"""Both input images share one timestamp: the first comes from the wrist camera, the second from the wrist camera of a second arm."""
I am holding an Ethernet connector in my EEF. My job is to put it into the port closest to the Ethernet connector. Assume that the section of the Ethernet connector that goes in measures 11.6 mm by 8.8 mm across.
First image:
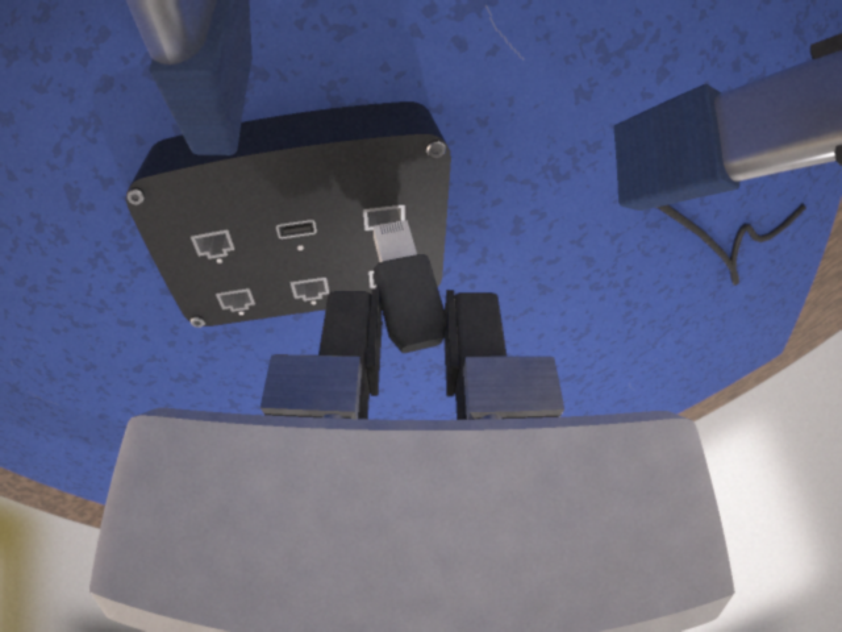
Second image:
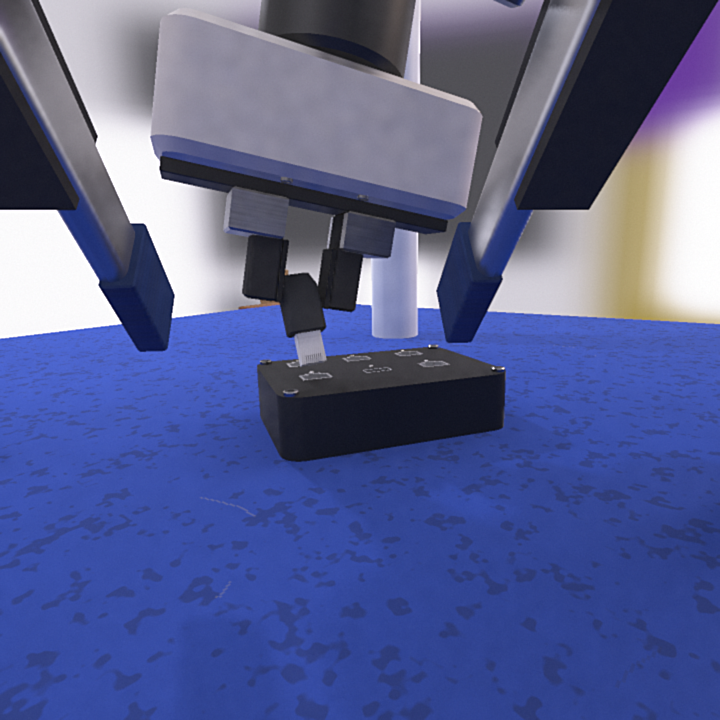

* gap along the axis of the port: 6.5 mm
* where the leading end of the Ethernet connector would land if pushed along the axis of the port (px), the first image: [387, 216]

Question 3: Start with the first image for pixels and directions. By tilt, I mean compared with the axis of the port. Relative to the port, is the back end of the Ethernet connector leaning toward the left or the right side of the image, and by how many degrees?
Toward the right side, 2 degrees

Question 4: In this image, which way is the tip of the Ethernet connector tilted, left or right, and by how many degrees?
Left, 2 degrees
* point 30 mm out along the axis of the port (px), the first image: [397, 276]

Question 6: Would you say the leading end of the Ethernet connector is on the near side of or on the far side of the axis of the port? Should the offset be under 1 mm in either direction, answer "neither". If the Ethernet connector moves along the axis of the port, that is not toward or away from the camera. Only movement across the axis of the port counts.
neither

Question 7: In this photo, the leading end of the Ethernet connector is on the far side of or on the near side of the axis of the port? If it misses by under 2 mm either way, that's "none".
none
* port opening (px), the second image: [315, 376]
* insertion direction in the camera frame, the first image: [-0.19, -0.76, 0.62]
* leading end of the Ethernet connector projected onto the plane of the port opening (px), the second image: [314, 376]
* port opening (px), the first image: [384, 217]
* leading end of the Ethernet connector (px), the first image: [389, 227]
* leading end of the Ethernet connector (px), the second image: [313, 363]
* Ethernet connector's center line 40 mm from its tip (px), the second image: [295, 282]
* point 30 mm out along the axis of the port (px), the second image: [313, 313]
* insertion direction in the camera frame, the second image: [0.02, 0.98, 0.21]

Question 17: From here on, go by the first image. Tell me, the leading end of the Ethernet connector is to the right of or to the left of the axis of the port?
right

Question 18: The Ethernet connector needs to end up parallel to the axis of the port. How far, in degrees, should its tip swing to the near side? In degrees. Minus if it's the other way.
-21

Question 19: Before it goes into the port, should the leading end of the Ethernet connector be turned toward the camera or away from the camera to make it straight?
away

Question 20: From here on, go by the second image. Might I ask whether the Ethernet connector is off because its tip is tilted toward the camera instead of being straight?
Yes
